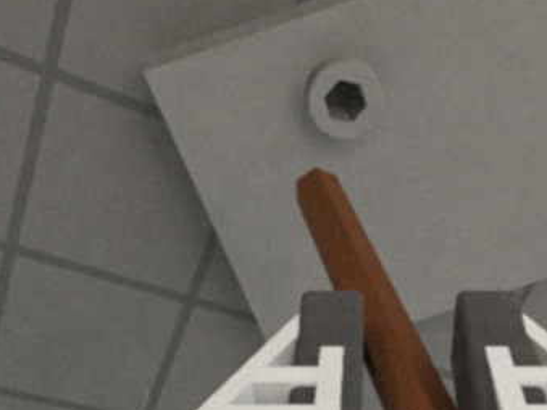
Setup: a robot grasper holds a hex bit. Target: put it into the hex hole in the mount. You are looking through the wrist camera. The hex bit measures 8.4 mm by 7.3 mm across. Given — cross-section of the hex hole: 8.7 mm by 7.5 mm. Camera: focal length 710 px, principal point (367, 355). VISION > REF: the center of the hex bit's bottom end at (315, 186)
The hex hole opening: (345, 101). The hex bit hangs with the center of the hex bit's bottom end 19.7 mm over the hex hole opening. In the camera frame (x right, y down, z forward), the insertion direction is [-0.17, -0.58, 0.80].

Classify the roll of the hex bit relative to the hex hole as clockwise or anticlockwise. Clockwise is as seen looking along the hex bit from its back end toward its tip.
clockwise
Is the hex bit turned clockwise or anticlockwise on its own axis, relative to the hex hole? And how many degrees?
clockwise, 15°
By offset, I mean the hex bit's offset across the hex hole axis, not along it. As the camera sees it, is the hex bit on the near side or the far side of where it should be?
the far side
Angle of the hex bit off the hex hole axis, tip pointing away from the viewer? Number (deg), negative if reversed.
-9
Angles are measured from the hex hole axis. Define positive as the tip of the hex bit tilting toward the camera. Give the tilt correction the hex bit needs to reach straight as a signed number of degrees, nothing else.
-9
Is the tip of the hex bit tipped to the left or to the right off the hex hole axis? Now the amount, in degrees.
left, 4°
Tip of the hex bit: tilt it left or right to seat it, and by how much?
Right by 4°
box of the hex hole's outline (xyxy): [324, 80, 366, 122]
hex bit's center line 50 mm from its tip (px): (406, 383)
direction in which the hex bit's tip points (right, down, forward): [-0.28, -0.67, 0.69]
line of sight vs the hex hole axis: 18°
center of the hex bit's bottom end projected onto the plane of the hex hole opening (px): (304, 148)
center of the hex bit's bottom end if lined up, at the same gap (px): (362, 135)
